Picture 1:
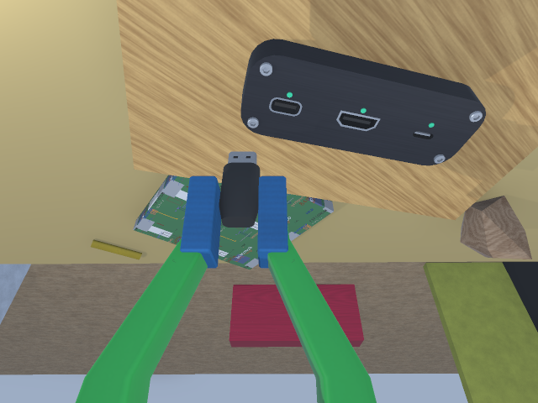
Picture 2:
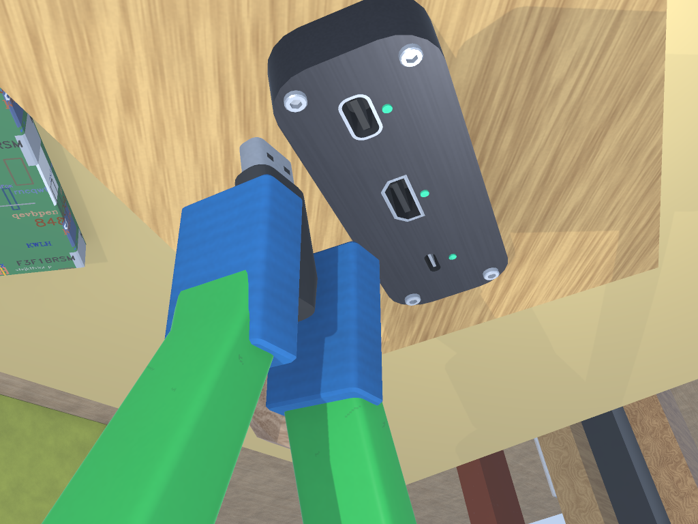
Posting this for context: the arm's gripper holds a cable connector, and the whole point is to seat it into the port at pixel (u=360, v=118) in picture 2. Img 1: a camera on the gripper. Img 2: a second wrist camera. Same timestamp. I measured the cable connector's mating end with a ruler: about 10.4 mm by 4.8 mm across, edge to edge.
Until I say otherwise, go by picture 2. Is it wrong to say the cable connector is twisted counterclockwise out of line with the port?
No
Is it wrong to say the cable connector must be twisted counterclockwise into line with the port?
Yes
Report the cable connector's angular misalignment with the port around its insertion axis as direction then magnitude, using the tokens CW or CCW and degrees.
CCW 13
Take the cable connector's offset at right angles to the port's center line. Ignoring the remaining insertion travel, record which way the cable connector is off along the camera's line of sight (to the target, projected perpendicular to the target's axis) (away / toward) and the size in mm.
Toward, 8 mm
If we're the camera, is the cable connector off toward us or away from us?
toward us
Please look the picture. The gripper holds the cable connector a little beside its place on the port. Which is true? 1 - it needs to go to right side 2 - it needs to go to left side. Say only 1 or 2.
1
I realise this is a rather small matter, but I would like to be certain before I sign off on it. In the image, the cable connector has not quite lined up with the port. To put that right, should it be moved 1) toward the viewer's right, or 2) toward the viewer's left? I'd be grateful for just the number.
1
